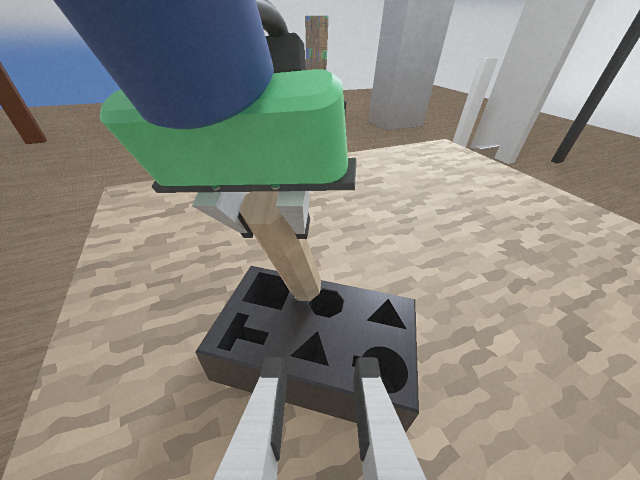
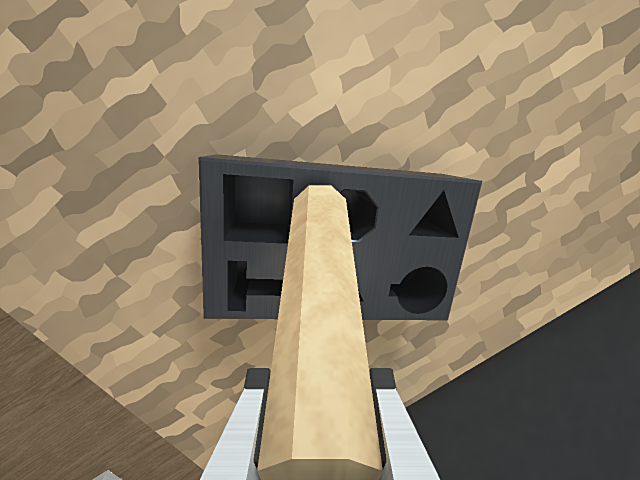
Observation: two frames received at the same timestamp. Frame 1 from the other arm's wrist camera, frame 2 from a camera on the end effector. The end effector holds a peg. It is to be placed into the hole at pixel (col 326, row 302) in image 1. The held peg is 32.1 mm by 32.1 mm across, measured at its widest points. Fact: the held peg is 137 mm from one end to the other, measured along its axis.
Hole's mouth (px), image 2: (351, 216)
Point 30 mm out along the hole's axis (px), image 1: (327, 282)
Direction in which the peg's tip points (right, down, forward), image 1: [0.14, 0.53, 0.84]
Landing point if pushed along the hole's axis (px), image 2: (317, 205)

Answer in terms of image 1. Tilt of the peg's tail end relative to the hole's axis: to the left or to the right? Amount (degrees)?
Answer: 10 degrees left

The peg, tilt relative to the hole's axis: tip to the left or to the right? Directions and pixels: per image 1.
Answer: Right
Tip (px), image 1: (305, 286)

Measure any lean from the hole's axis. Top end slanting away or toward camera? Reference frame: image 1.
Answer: toward

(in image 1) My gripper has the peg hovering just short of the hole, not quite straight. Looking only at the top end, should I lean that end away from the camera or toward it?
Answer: Away from the camera.
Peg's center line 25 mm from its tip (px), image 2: (319, 231)
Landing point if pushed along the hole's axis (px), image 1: (305, 292)
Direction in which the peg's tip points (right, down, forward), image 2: [0.00, -0.62, 0.79]

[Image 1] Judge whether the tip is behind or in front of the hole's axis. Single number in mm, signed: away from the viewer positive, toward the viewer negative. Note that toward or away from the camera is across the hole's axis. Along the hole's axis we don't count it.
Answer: 11.6

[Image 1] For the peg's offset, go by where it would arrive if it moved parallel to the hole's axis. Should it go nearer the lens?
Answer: Yes
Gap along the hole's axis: 10.6 mm

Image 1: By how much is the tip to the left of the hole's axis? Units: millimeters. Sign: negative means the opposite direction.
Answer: 22.0
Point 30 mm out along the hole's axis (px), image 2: (363, 227)
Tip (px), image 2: (319, 208)
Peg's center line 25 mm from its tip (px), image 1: (301, 276)
